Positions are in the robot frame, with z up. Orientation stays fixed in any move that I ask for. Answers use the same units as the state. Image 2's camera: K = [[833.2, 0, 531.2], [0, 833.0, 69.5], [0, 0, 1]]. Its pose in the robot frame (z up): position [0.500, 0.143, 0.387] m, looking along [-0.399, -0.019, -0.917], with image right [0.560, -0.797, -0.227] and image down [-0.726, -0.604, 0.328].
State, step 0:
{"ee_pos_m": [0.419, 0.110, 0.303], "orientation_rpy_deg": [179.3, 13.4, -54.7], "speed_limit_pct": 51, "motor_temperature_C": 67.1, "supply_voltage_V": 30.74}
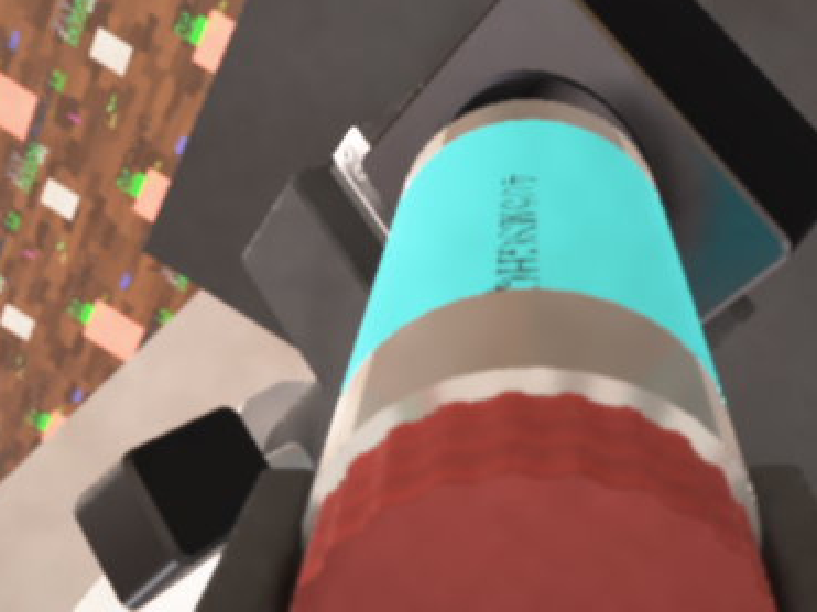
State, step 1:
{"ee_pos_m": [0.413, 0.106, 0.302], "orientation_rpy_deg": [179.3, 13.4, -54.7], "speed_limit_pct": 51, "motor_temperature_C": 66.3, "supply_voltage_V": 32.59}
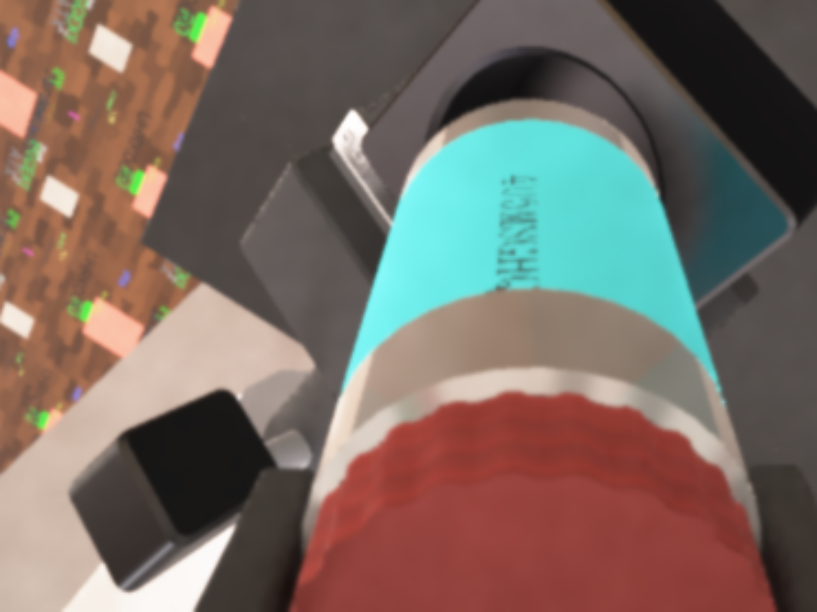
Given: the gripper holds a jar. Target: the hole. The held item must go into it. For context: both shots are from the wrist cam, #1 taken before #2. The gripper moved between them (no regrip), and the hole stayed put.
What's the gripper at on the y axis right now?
0.106 m
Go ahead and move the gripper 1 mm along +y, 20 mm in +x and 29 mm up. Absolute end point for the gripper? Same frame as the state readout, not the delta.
[0.433, 0.107, 0.331]
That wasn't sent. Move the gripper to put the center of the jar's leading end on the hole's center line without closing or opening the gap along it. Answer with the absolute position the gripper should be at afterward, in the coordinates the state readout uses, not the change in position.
[0.411, 0.113, 0.299]
